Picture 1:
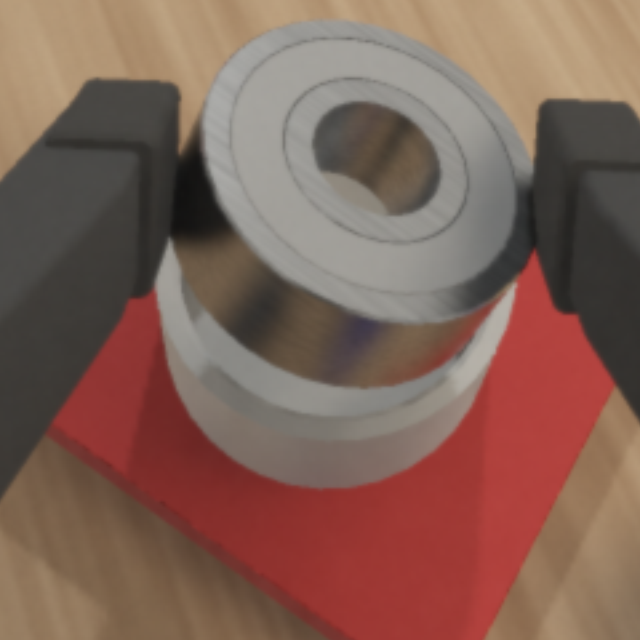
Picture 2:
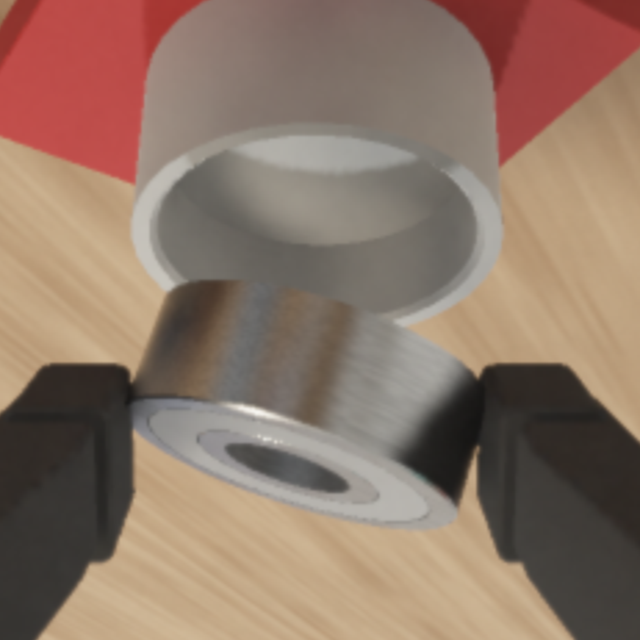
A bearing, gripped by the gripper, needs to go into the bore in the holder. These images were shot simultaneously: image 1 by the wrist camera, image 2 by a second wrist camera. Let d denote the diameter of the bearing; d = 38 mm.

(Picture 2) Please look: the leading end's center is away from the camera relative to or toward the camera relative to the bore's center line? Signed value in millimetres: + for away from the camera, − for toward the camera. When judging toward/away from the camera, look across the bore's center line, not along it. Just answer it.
-5
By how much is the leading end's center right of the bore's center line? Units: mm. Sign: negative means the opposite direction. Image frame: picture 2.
1
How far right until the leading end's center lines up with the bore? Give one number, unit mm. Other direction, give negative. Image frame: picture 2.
-1
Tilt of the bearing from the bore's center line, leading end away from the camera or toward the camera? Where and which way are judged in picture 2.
toward
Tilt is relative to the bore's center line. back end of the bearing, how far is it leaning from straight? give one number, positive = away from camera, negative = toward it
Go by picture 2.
+12°
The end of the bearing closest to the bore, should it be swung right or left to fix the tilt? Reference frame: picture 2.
It should be swung left.
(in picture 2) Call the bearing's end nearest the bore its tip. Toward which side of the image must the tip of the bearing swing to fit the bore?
Left
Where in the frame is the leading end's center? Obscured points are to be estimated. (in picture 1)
(334, 226)
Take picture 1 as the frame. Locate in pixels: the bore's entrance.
(337, 253)
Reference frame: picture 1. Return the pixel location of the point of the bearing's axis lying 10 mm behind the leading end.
(366, 174)
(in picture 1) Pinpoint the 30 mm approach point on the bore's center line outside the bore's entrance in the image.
(351, 144)
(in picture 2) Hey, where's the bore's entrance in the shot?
(316, 242)
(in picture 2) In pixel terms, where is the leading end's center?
(323, 357)
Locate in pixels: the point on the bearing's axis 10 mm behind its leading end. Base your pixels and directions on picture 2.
(296, 440)
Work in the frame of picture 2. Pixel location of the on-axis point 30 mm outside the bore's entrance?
(312, 466)
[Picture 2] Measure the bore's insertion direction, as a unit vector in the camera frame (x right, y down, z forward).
[0.02, -0.85, 0.52]
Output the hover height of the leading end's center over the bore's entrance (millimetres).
19 mm
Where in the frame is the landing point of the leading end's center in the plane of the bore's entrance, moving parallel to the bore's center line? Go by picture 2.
(325, 220)
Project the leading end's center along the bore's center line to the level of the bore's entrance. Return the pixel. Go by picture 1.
(327, 288)
